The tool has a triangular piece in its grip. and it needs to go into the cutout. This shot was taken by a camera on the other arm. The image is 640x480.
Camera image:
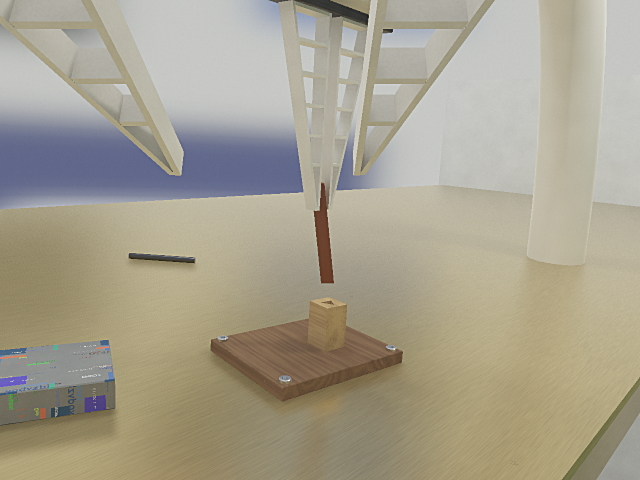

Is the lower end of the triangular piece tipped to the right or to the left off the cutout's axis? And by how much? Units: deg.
Right, 8 deg
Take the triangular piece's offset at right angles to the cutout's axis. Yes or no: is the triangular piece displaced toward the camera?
No
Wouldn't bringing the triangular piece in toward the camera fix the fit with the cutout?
Yes
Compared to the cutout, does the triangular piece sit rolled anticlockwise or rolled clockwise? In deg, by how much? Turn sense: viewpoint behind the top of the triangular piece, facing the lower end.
Unclear from this view: somewhere between 16 deg clockwise and 20 deg anticlockwise. A closer look or another angle would help.
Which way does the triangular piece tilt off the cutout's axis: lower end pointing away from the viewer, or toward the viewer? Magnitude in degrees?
Away, 6 deg
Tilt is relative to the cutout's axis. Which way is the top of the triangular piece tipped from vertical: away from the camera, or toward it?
toward
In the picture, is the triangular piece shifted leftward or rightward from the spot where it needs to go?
It's shifted leftward.
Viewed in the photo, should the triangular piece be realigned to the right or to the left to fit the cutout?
Right
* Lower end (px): [328, 282]
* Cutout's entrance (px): [328, 302]
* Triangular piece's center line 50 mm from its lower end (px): [320, 206]
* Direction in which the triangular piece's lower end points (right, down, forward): [0.10, 0.96, 0.27]
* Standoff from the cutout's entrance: 12.4 mm
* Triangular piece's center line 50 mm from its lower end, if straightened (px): [332, 205]
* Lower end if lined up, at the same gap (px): [329, 283]
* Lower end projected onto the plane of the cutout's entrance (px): [327, 300]
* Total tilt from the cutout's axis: 10 deg
